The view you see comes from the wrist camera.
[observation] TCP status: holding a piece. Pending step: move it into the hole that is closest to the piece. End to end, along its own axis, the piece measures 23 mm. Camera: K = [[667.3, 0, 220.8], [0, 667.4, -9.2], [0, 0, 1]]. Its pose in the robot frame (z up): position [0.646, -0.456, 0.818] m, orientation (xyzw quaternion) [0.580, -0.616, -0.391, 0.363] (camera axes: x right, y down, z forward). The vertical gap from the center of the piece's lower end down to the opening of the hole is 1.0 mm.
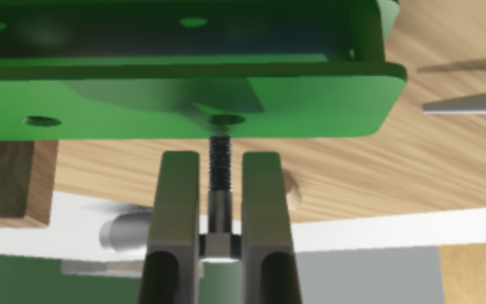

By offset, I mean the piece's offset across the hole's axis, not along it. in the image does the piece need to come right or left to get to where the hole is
right

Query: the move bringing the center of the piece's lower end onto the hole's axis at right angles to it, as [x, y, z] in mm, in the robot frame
[9.2, -1.4, 0.0]

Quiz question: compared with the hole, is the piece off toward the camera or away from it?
Away from it

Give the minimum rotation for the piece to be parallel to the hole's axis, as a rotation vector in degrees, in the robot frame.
[0, 0, 0]

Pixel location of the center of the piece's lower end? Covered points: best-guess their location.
[220, 136]

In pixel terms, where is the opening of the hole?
[225, 119]

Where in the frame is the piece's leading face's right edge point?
[232, 136]

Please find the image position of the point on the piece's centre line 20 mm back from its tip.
[219, 244]

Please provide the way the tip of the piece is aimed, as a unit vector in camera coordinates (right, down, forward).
[0.01, -0.90, 0.43]

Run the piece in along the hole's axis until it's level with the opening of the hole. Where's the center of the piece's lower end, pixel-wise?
[220, 131]

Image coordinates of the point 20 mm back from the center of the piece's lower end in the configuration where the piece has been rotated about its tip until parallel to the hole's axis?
[219, 244]

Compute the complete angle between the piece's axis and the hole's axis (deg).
0°
